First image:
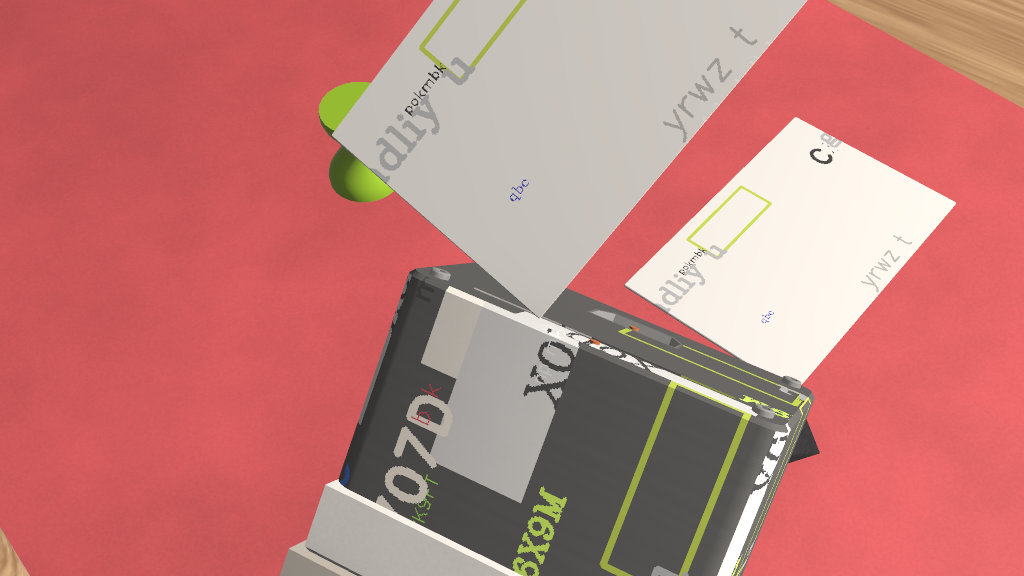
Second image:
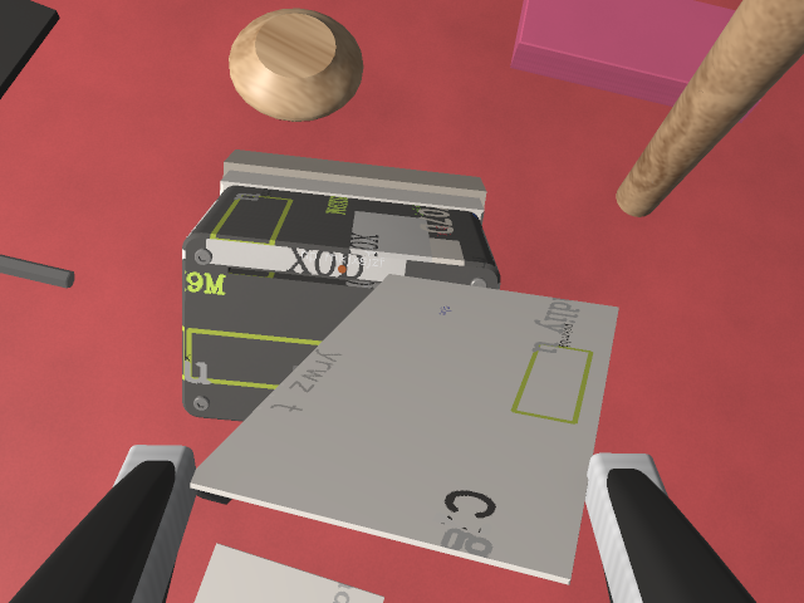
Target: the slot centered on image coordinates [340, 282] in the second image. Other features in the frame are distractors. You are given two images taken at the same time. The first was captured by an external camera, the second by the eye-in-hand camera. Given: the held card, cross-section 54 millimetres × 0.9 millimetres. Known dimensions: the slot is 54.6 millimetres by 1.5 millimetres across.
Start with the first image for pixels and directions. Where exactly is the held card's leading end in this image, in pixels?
[434, 226]
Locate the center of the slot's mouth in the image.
[599, 341]
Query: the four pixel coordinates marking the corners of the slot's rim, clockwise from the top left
[475, 289], [478, 288], [731, 396], [730, 397]
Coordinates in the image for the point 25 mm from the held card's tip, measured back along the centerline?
[515, 124]
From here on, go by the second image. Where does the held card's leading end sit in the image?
[499, 291]
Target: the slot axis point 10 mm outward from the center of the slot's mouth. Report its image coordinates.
[338, 298]
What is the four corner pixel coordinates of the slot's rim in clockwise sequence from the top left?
[231, 267], [448, 290], [447, 296], [231, 273]
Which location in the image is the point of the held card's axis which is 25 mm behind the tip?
[473, 335]
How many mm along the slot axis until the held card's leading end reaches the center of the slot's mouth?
9.2 mm
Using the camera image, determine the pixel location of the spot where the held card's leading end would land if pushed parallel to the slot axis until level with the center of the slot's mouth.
[493, 276]
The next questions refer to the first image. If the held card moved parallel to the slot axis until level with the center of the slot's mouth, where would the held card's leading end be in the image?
[418, 270]
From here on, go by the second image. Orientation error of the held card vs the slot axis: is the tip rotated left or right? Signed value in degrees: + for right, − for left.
+19.7
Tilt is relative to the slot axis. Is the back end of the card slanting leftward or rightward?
It slants leftward.
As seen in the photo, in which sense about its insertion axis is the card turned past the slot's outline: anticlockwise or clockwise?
anticlockwise
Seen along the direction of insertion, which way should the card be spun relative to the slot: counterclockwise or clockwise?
It should be spun clockwise.
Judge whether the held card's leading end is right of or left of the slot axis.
Right
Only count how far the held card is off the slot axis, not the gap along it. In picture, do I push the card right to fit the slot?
No
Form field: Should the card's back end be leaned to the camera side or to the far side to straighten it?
The back end should be leaned 2.0° to the far side.
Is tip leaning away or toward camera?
away
